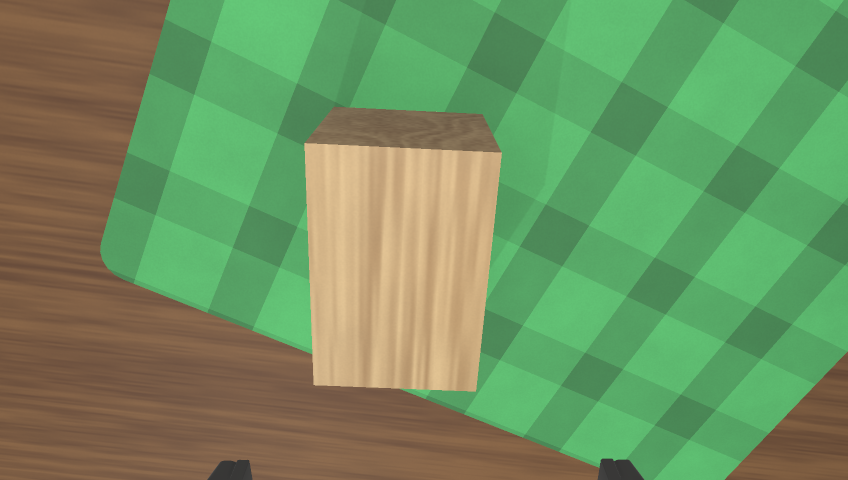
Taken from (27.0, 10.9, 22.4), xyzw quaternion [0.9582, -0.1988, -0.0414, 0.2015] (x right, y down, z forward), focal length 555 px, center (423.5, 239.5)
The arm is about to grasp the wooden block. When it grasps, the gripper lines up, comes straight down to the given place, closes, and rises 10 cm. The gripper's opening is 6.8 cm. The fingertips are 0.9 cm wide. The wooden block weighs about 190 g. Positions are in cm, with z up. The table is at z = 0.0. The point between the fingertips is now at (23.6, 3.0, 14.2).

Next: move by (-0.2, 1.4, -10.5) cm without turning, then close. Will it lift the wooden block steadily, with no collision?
Yes

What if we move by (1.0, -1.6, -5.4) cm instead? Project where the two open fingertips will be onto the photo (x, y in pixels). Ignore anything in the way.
(361, 358) and (592, 357)

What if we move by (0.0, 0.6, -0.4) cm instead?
(243, 441) and (584, 439)

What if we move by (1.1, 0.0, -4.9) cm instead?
(336, 323) and (584, 322)

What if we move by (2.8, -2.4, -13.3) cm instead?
(427, 244) and (587, 244)

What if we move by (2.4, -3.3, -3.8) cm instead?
(430, 419) and (676, 418)
